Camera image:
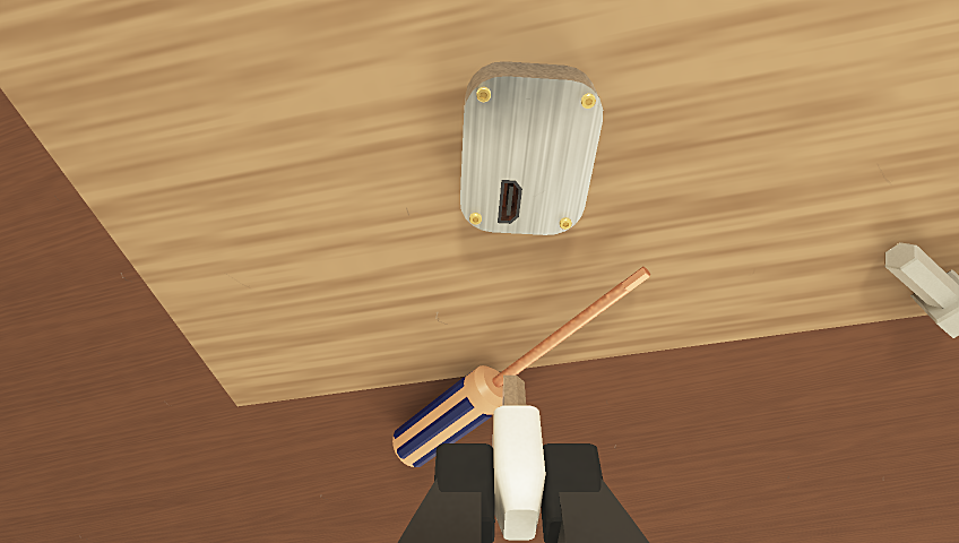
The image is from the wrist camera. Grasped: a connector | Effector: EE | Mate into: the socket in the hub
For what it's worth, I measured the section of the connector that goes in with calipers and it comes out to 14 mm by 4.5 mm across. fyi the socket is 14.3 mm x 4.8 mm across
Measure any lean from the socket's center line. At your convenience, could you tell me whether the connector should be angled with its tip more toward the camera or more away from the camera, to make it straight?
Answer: Away
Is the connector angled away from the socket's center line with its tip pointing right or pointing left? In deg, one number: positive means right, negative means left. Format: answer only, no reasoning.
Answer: 0
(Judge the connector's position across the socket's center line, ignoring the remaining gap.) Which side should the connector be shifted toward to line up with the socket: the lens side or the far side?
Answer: the lens side
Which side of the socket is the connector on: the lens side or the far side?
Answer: the far side
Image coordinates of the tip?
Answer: (512, 395)
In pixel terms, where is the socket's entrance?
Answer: (509, 202)
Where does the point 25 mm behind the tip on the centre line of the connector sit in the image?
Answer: (519, 506)
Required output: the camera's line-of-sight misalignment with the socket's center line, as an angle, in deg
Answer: 31°
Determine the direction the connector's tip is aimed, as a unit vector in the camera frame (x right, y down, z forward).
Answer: [0.00, -0.64, 0.77]
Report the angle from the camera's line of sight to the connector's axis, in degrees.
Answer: 53°
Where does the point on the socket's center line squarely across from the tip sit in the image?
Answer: (523, 391)
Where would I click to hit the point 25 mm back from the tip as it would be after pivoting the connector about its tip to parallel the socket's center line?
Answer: (518, 503)
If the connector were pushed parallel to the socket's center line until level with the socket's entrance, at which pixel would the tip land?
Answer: (502, 205)
